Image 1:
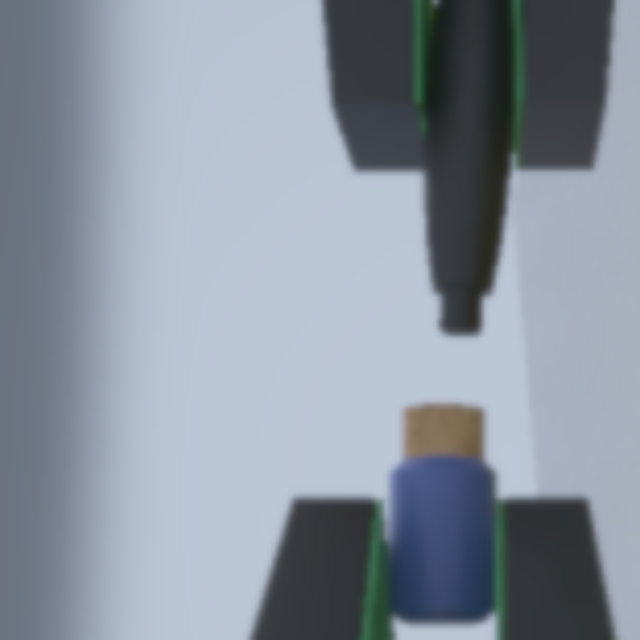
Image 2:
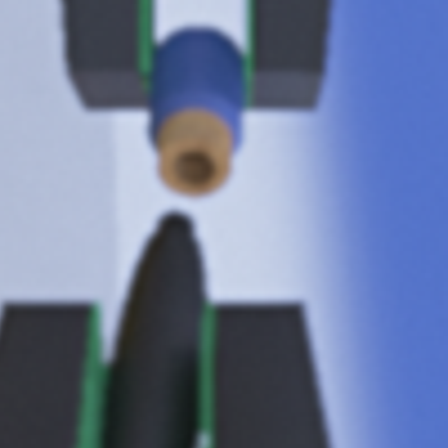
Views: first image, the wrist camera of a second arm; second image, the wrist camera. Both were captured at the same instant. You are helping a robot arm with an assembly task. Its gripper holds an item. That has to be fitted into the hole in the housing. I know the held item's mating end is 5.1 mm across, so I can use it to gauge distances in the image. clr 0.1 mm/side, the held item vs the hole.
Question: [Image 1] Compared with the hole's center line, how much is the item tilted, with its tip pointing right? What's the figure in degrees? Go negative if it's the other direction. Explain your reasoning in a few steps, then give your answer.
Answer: Tip at (460, 333)
30 mm back along its center line: (471, 77)
If it were straight, that would be at (461, 78)
The difference has a component of 10.3 px right
At about 8.57 px/mm, that's 10.3 / 8.57 = 1.2 mm
Its rear end leans asin(1.2 / 30) = 2° that way, so its tip points left
Final answer: -2
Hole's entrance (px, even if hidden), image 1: (443, 409)
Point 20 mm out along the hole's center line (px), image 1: (444, 235)
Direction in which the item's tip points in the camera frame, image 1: [-0.04, 1.00, -0.08]
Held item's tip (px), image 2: (176, 223)
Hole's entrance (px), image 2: (193, 168)
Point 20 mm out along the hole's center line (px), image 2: (188, 281)
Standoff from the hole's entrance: 8.9 mm
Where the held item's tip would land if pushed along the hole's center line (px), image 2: (178, 175)
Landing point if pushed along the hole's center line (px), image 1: (460, 410)
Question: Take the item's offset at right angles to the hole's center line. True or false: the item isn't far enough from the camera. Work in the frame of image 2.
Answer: False
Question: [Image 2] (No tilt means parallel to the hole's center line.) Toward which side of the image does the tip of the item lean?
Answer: Right
